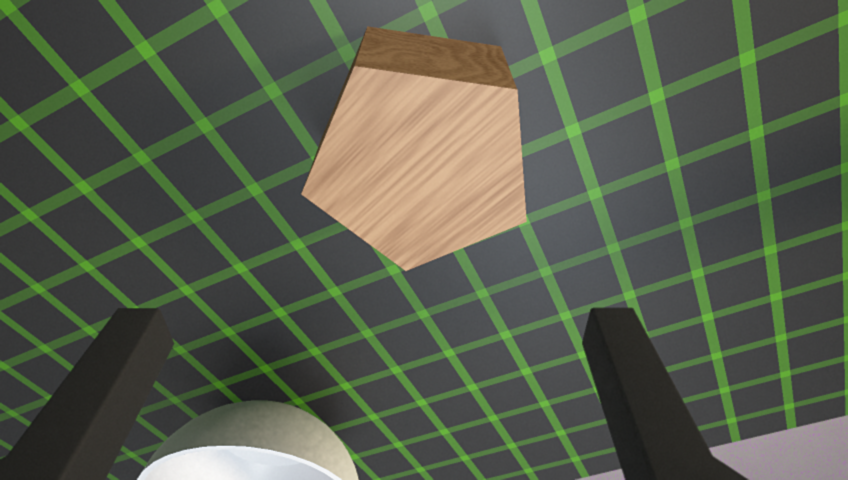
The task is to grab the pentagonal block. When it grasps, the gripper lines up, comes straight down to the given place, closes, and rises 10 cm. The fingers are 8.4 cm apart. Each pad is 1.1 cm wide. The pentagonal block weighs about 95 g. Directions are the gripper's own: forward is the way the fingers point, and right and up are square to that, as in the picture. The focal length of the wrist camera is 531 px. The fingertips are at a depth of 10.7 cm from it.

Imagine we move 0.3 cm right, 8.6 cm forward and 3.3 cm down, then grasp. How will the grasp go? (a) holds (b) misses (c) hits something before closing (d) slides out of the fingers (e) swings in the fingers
d
